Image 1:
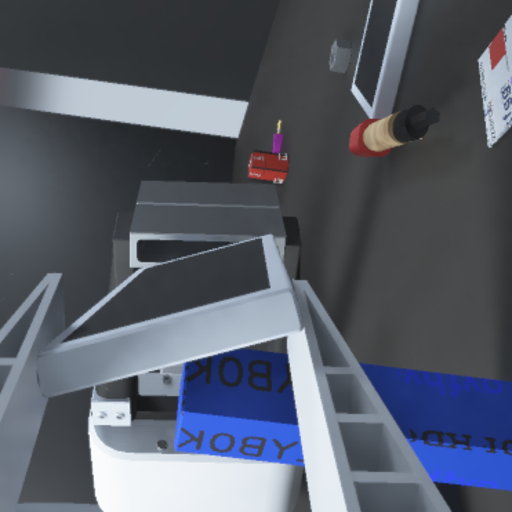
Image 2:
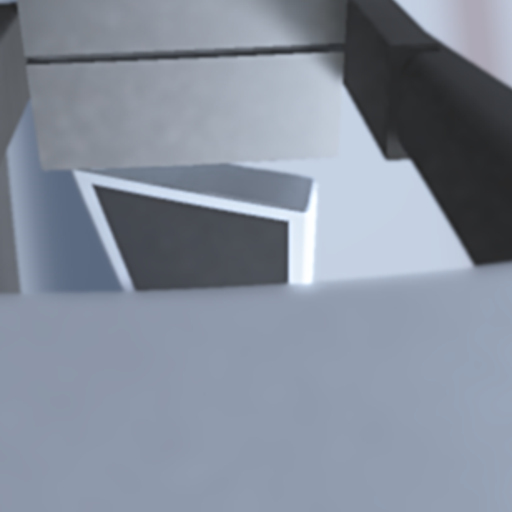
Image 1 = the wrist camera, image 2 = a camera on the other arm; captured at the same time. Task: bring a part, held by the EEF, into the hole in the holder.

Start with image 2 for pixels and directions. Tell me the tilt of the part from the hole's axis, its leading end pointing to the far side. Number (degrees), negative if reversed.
-23

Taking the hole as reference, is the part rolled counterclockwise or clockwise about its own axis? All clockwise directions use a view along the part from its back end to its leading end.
counterclockwise

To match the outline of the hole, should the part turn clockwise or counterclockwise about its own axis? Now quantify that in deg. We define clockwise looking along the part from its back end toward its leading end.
18° clockwise

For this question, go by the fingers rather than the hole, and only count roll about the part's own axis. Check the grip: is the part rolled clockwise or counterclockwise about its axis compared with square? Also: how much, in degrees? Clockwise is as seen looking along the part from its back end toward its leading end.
17° counterclockwise

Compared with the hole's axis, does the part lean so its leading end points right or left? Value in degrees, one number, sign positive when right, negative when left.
-4

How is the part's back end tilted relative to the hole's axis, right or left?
right
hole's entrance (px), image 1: [207, 252]
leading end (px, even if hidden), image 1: [207, 262]
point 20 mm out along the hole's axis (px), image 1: [207, 283]
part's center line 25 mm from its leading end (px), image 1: [202, 273]
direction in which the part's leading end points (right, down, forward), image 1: [0.06, 0.04, 1.00]
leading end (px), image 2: [190, 172]
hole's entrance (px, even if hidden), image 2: [188, 144]
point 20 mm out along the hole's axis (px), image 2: [192, 223]
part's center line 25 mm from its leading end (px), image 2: [201, 228]
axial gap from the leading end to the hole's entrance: 7 mm
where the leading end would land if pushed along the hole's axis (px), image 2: [188, 144]
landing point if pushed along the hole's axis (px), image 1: [207, 253]

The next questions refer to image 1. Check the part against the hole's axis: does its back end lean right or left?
left

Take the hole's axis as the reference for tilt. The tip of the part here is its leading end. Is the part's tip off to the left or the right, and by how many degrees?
The right, 4°
